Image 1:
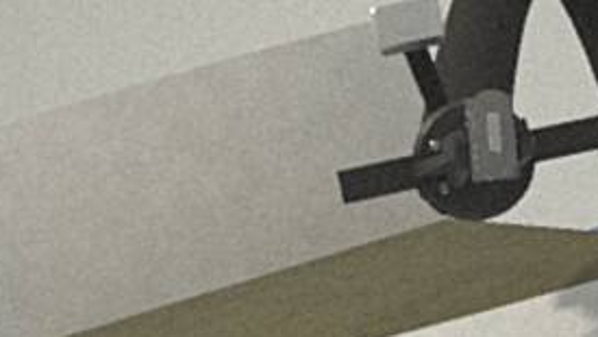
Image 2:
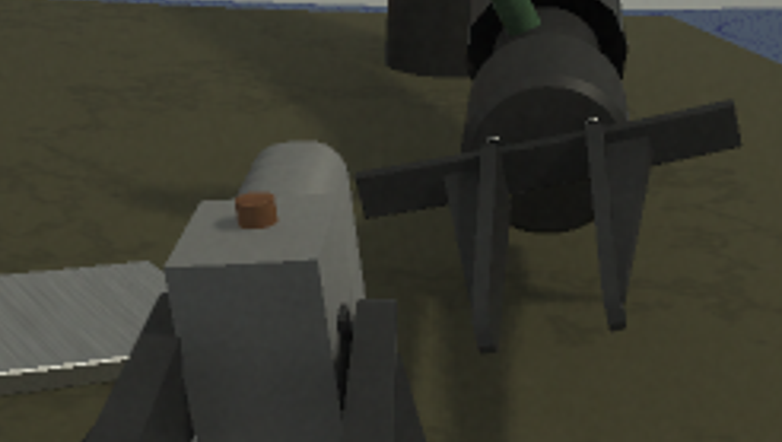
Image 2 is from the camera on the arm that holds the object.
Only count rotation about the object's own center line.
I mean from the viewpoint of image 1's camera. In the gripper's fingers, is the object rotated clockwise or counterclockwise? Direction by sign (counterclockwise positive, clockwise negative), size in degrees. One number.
-6.5
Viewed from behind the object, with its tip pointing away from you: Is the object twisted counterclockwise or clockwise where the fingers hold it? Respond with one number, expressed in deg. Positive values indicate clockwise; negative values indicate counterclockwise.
-6.5
